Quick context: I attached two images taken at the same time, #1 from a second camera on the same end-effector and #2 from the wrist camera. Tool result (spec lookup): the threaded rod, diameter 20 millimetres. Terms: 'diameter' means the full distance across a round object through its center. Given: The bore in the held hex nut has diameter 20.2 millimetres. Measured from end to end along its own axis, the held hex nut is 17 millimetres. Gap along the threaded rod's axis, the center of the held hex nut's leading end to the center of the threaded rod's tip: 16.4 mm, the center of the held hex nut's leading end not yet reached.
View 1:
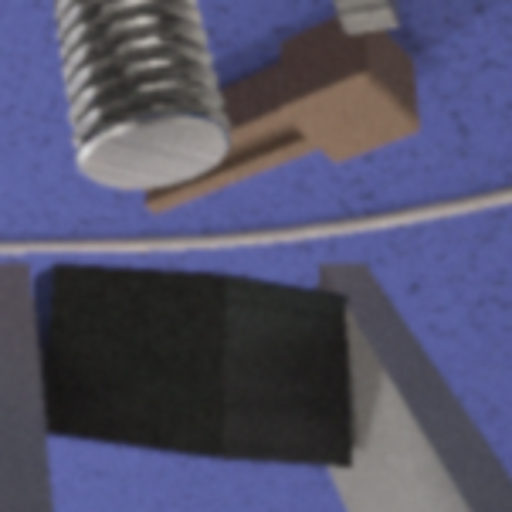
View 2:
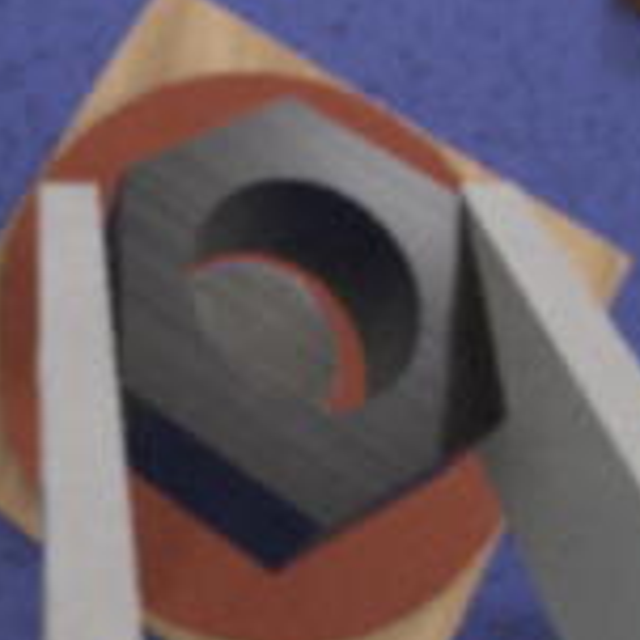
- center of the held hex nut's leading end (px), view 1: (181,283)
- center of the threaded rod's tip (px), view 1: (154,157)
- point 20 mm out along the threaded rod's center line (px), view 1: (186,317)
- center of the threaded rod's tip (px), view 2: (247,355)
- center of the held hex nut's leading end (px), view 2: (260,356)
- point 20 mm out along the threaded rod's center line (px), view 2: (262,344)
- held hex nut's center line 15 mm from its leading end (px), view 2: (299,296)
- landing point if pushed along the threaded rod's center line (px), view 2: (247,364)
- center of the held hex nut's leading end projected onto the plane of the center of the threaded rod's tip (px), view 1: (155,154)

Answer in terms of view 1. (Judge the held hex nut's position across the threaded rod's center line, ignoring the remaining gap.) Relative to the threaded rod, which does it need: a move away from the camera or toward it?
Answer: away

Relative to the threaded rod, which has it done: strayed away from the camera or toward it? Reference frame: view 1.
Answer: toward

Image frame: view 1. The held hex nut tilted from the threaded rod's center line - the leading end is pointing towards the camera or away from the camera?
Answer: towards

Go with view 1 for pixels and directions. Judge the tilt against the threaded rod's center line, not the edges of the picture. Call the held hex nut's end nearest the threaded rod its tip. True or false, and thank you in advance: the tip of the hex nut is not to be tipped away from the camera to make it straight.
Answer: False
